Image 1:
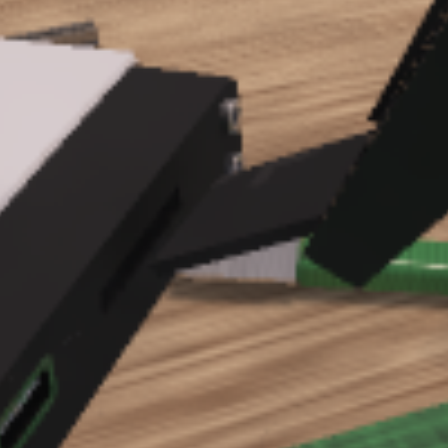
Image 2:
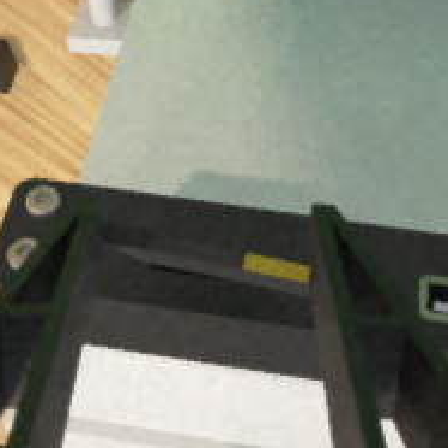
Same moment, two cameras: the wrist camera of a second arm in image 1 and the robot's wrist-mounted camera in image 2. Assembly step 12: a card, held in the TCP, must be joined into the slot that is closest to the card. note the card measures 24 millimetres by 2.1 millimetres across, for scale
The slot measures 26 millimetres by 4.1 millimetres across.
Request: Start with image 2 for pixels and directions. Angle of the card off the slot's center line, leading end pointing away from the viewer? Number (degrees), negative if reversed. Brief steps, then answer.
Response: Leading end at (226, 271)
30 mm back along its center line: (201, 252)
If it were straight, that would be at (233, 138)
The difference has a component of 99.4 px toward the viewer
At about 7.45 px/mm, that's 99.4 / 7.45 = 13.3 mm
Its back end leans asin(13.3 / 30) = 26° that way, so its leading end points away from the viewer
Answer: 26
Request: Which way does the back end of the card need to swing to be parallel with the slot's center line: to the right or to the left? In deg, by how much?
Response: 5° right
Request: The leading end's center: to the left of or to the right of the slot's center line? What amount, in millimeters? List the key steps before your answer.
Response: Leading end at (226, 271), slot at (239, 269)
Gap along the axis ≈ 6.5 mm
Pushed straight in, it lands at (225, 293)
Its miss has a component of 12.3 px to the left
Scale that way ≈ 6.82 px/mm
Offset = 12.3 / 6.82 = 1.8 mm
Answer: 1.8 mm left
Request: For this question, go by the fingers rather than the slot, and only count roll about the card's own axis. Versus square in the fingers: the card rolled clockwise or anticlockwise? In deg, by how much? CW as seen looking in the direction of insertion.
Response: 11° clockwise
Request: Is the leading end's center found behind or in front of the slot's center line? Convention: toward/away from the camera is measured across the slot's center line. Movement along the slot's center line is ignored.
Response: In front
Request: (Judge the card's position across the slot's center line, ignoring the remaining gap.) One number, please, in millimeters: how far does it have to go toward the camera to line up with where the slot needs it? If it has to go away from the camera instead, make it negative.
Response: -4.1 mm
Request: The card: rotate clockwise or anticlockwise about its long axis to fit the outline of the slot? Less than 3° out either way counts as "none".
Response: Anticlockwise
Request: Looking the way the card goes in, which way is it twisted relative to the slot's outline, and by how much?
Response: Clockwise, 5°
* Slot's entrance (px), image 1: (142, 248)
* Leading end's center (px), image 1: (189, 224)
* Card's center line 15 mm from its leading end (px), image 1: (287, 195)
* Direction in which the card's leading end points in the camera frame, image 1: [-0.76, 0.13, 0.64]
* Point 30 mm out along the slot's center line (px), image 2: (247, 145)
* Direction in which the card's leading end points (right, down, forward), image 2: [0.10, 0.25, 0.96]
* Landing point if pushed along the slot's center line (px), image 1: (144, 216)
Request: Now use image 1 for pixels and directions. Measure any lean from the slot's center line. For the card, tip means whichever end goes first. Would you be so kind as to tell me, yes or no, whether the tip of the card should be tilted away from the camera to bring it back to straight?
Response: No
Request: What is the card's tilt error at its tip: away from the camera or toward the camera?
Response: The tip is off by 15° away from the camera.
